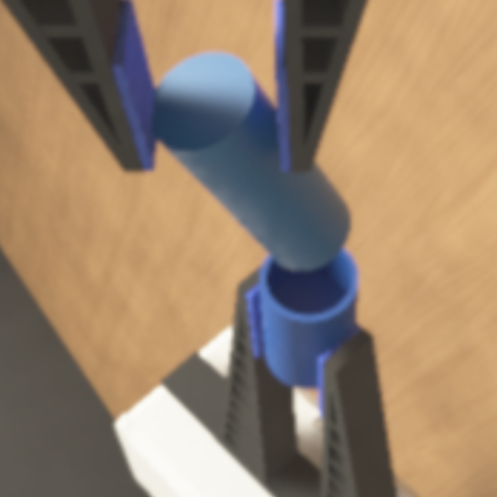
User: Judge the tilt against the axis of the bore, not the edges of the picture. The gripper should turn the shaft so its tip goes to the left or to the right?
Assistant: So the tip goes to the left.

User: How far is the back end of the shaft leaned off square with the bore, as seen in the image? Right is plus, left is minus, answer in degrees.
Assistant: -20°

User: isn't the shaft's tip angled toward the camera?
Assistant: no

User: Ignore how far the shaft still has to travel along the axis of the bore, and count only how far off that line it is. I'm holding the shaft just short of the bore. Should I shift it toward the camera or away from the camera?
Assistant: I should shift it away from the camera.
